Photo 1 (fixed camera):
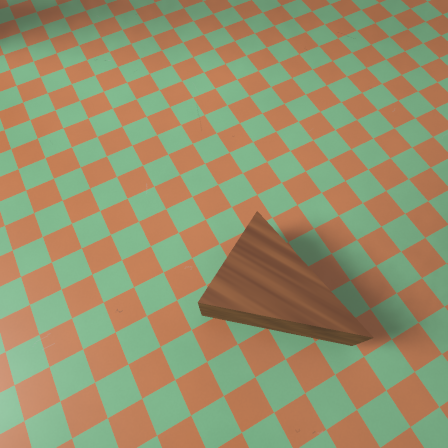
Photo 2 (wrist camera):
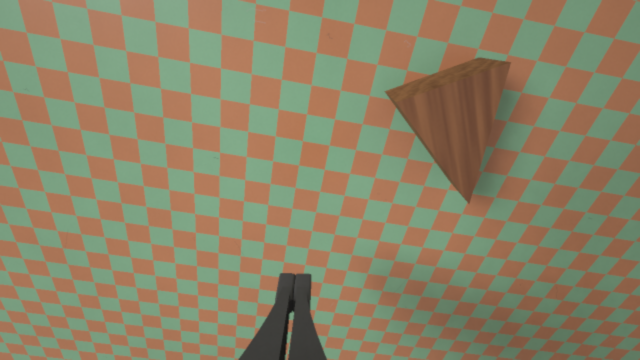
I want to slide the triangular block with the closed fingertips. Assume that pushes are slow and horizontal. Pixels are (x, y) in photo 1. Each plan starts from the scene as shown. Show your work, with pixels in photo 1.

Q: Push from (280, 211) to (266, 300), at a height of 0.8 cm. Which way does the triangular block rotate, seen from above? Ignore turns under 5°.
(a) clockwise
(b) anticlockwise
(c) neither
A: Center of mass: (270, 288)
Looking along the push, its line passes 0.1 cm right of the center of mass.
The fingertip meets that side 41° from head-on, so it slides along it, and the force ends up right of the center of mass.
That turns it counterclockwise.
Answer: b

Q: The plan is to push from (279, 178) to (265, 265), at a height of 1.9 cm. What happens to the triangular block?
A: Center of mass: (270, 288)
Looking along the push, its line passes 0.4 cm right of the center of mass.
The fingertip meets that side 41° from head-on, so it slides along it, and the force ends up right of the center of mass.
That turns it counterclockwise.
Answer: It slides, and turns counterclockwise by about 30° (seen from above).

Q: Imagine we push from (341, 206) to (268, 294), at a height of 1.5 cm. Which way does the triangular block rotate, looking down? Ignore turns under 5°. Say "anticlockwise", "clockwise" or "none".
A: Center of mass: (270, 288)
Looking along the push, its line passes 0.1 cm left of the center of mass.
That leaves almost no lever to turn it.
Answer: none
